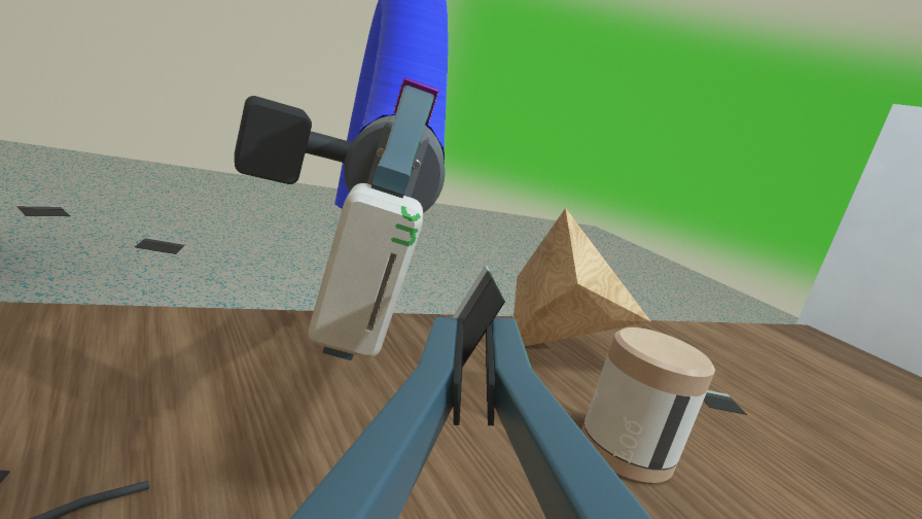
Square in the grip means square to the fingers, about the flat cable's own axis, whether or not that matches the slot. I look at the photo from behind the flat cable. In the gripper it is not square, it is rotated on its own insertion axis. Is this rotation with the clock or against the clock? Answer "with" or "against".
with

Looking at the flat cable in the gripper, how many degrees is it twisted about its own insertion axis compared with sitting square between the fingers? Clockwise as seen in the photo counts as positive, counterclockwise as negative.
31°

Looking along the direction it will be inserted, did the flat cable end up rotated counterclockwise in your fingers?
No

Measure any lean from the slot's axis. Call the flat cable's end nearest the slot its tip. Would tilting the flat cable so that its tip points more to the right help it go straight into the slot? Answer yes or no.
yes

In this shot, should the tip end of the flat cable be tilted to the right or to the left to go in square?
It should be tilted to the right.

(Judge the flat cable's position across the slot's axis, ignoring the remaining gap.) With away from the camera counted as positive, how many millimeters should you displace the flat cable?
2 mm

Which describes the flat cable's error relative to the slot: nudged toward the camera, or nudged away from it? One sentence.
It's nudged toward the camera.

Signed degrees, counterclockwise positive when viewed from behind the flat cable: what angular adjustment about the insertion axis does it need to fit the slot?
+12

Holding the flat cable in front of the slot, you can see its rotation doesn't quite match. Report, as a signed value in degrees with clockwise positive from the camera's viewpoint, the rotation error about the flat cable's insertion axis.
+12 degrees

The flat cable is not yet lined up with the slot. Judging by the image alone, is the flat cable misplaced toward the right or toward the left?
Toward the right

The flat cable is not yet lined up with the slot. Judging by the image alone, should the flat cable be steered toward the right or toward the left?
Toward the left

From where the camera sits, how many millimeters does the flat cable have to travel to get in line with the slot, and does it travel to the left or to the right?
26 mm, to the left
